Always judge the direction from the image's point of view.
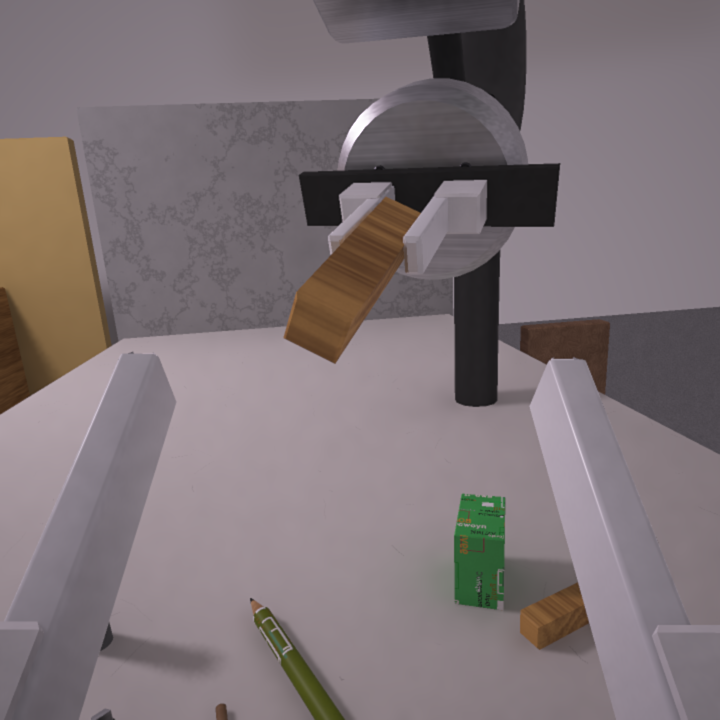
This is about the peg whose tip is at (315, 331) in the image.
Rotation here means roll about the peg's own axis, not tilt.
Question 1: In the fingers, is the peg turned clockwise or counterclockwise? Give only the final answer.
clockwise
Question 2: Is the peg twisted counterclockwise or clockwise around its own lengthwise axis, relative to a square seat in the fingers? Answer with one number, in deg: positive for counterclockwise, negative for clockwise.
-26
